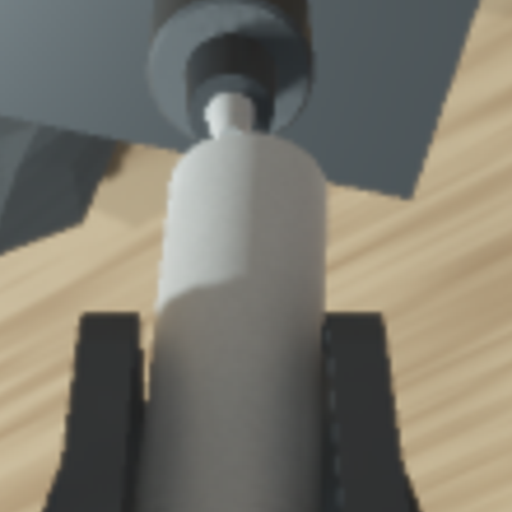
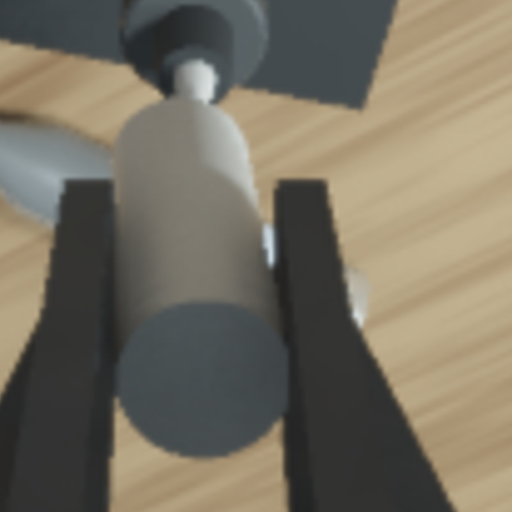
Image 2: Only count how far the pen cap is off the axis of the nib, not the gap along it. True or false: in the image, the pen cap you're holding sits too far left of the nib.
True

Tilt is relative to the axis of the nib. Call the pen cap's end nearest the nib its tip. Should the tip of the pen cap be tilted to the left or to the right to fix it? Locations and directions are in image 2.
The tip should be tilted to the right.

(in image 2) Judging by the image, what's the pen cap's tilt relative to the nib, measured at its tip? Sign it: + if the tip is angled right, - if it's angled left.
-3°

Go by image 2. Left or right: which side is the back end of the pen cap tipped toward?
Right

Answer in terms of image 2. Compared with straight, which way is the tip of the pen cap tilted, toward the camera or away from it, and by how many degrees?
Away from the camera, 12°
